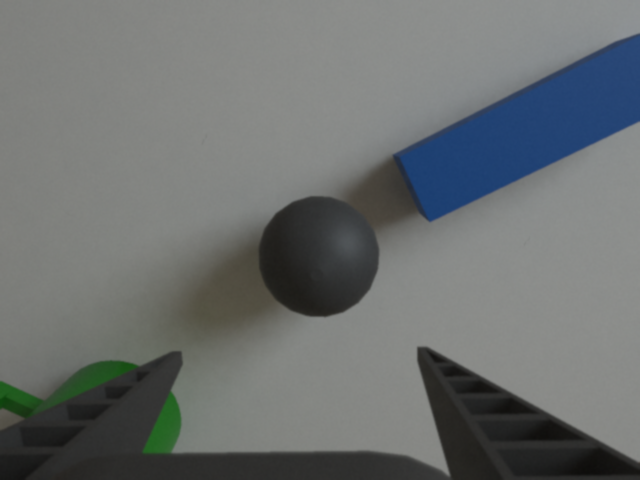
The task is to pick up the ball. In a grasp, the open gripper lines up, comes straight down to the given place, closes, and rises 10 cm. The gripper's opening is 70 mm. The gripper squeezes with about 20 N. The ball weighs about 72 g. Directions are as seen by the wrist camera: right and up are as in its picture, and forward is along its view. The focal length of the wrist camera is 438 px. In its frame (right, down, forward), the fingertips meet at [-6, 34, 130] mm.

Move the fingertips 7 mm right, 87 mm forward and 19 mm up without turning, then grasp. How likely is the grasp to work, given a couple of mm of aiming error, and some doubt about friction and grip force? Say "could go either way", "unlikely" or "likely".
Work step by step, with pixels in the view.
Open fingertips: [251, 271] and [392, 268]
Their height above the table: 38 mm
Way in: clear.
The fingers overlap it by 23 mm from their tips.
Width at the pads: 58 mm
Once gripped, the pads press on it about 15° from head-on.
Weight: about 72 g
Center of mass: [318, 256], 5 mm horizontally from the middle of where it's gripped
The pads can hold that.
Answer: likely

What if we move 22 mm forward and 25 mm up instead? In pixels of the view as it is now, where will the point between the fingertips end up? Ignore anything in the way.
[301, 267]

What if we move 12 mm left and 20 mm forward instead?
[266, 340]
